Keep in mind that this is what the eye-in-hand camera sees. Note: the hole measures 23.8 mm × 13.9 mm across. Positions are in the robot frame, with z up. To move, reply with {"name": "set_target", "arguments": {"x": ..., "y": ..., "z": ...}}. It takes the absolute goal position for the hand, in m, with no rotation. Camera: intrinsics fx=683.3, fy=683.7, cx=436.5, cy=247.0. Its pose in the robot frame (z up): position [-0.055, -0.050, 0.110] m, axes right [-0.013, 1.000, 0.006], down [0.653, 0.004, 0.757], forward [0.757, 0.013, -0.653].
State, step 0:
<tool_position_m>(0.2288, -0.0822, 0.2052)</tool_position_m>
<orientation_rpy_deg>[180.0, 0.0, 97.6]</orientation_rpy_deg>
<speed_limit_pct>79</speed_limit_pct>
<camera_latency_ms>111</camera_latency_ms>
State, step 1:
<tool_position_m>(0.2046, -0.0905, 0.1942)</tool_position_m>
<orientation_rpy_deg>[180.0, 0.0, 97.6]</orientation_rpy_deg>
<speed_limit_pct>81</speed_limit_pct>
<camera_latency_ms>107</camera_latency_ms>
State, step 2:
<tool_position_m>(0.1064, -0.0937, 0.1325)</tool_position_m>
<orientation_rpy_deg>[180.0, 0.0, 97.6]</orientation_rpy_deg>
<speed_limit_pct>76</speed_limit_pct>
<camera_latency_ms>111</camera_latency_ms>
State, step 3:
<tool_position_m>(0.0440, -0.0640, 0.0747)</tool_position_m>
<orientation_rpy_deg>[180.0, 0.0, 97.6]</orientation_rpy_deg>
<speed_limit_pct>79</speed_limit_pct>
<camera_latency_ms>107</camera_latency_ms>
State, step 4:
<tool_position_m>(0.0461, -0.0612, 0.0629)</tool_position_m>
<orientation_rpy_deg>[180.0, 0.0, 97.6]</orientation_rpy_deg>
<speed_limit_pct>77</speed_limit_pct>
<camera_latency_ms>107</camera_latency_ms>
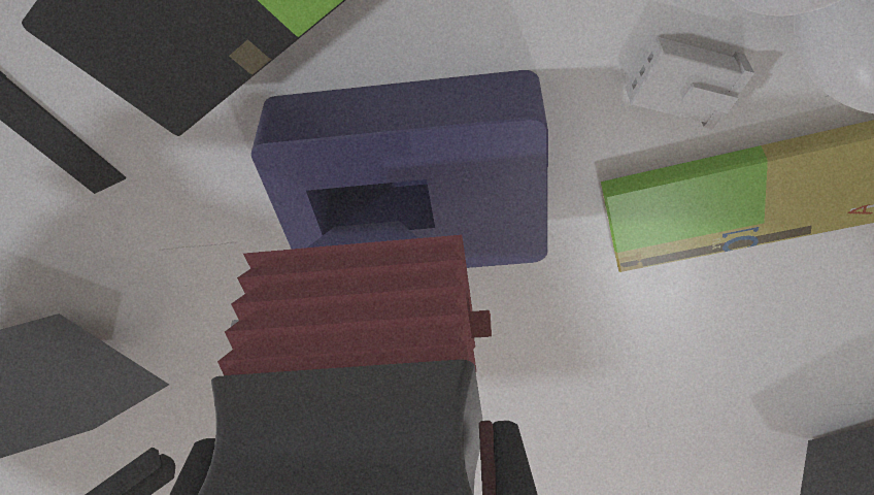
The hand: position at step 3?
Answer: (0.0440, -0.0640, 0.0747)
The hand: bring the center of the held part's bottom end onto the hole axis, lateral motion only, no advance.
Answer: {"name": "set_target", "arguments": {"x": 0.0461, "y": -0.0612, "z": 0.0629}}
